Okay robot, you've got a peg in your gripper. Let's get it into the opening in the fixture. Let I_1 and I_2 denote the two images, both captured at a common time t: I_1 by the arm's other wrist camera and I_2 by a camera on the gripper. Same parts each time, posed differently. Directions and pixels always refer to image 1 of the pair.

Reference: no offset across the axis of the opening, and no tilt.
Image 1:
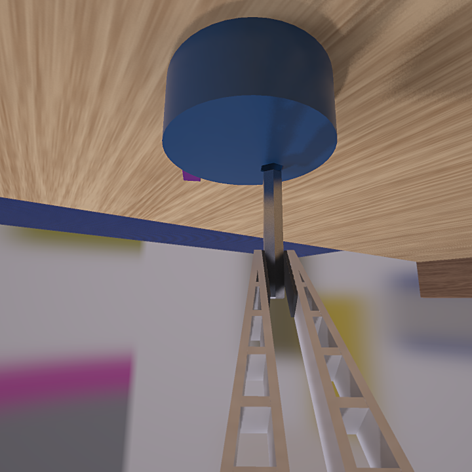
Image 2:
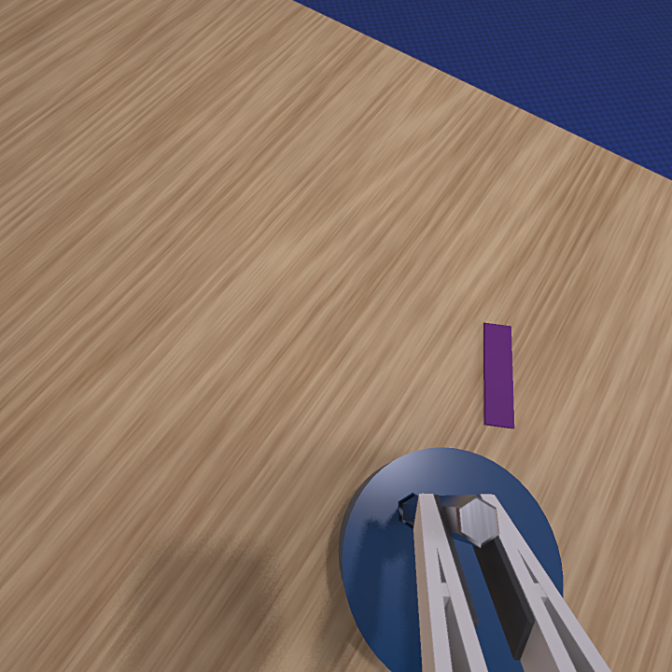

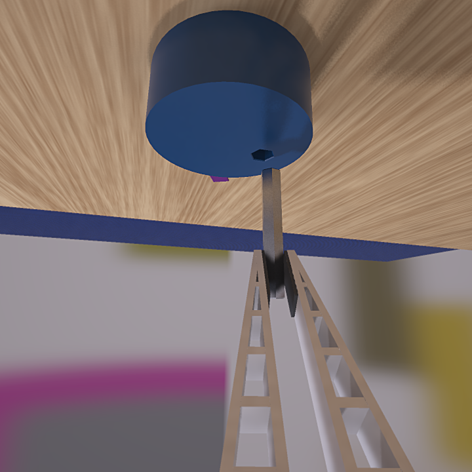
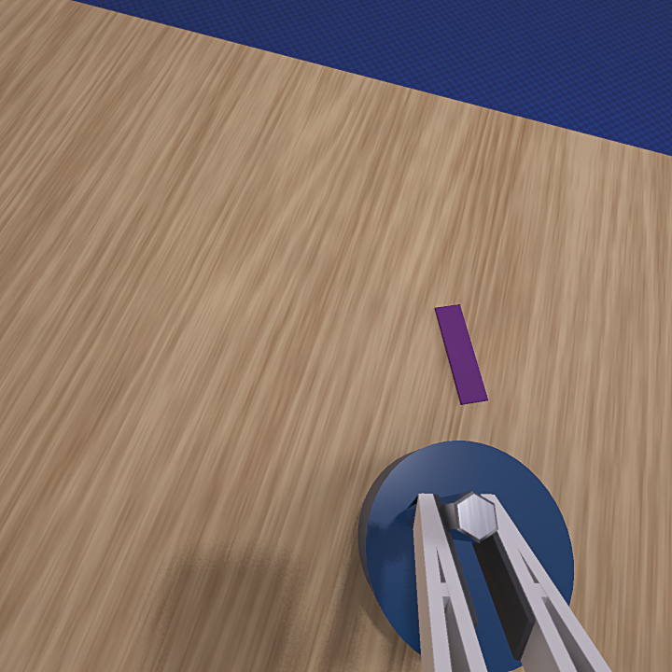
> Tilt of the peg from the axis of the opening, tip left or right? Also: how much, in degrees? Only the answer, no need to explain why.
1° left

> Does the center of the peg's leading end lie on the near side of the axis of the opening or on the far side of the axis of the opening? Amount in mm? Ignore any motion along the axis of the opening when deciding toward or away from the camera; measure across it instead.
0.8 mm to the near side

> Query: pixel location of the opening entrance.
(262, 155)

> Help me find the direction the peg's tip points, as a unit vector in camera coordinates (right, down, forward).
[-0.01, -0.99, 0.16]

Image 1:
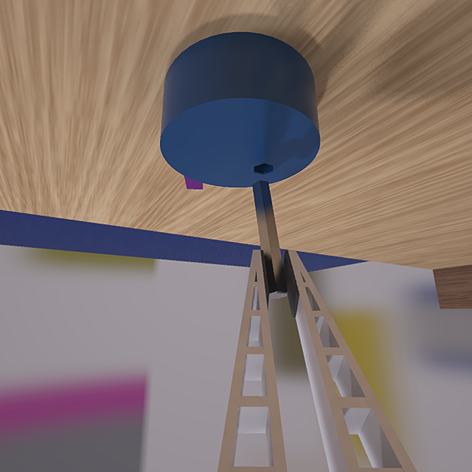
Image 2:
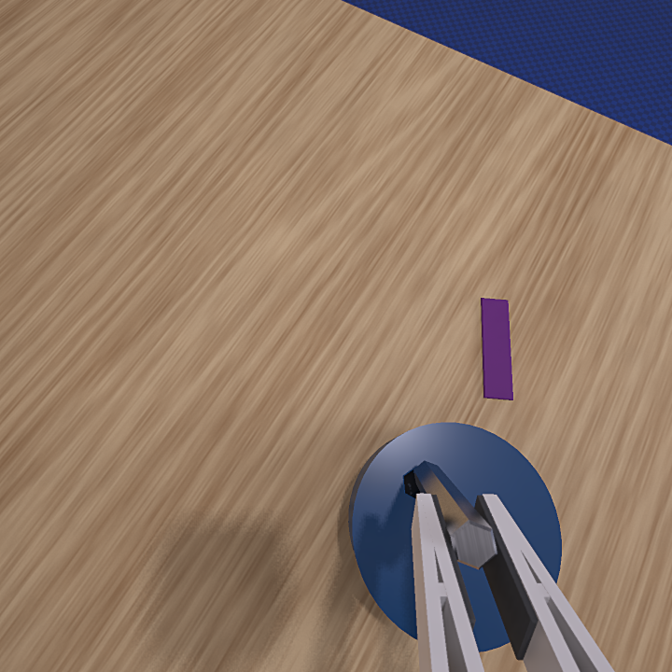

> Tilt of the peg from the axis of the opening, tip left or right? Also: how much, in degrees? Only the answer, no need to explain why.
6° left

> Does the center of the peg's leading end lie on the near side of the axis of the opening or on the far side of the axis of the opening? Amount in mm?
3.9 mm to the far side

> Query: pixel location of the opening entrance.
(263, 169)

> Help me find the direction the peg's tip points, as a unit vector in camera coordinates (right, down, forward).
[-0.08, -0.88, 0.47]

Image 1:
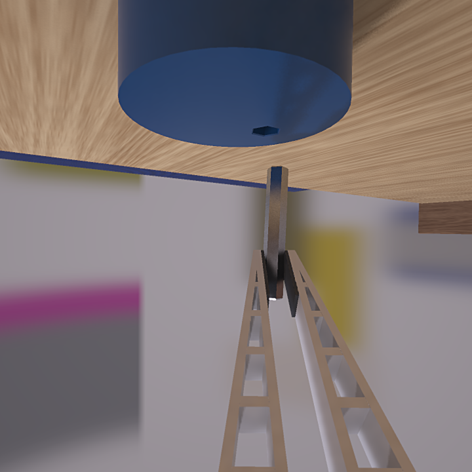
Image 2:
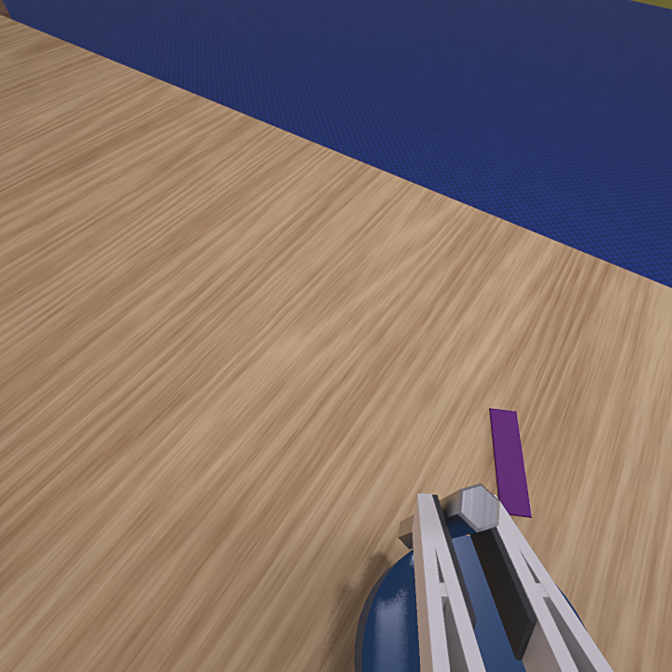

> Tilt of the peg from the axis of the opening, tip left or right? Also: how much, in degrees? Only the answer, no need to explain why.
2° right

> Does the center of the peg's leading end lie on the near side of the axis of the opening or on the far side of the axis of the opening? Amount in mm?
26.0 mm to the far side

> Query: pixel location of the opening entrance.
(265, 131)

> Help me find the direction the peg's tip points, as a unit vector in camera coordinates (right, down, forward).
[0.05, -1.00, 0.06]
